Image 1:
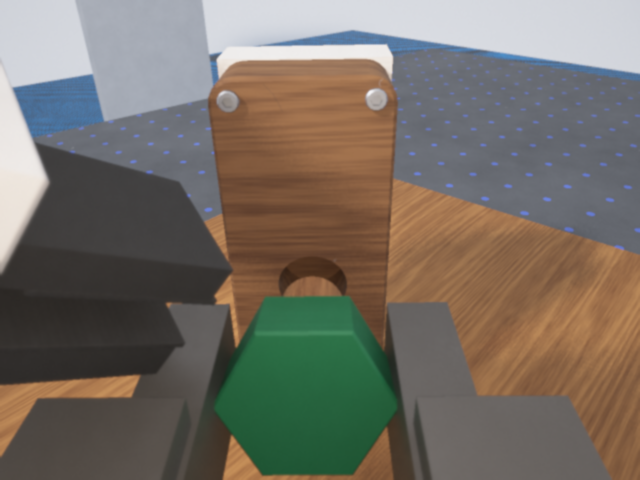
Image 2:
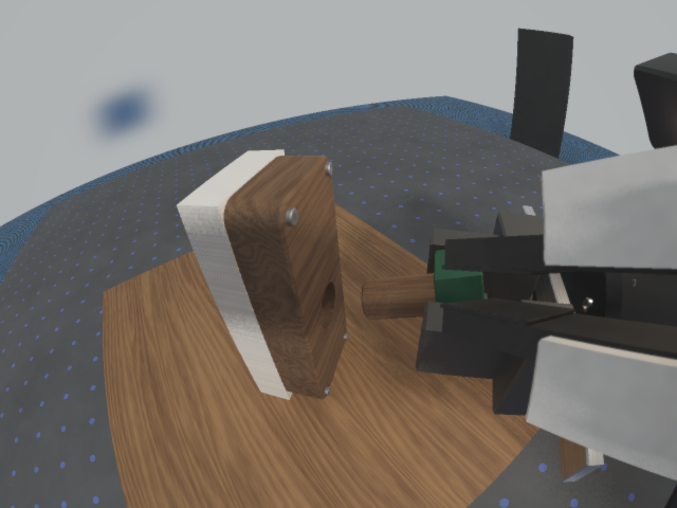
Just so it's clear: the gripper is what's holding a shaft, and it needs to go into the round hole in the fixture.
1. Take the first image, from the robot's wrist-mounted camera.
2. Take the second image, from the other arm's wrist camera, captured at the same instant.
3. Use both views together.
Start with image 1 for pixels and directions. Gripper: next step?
Tilt the shaft's rear end 15° farther from the camera, pivoting on its tip. Shift the shaft 6.3 mm farther from the camera. Then slide it straight in.

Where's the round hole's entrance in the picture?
(312, 285)

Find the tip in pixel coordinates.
(312, 305)

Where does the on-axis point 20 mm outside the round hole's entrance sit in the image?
(310, 329)

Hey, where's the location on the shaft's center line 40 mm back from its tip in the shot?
(307, 387)

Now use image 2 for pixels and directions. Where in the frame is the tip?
(367, 299)

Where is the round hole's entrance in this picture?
(328, 305)

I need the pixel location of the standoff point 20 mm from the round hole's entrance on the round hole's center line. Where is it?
(373, 311)

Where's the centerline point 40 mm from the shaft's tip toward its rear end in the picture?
(466, 291)

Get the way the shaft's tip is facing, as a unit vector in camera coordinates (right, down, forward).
[-0.91, 0.12, 0.41]

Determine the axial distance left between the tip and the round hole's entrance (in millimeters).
17.5 mm

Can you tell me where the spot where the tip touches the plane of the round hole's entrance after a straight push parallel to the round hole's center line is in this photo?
(327, 294)

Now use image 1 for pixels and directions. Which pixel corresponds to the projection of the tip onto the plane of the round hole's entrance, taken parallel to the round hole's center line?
(314, 267)
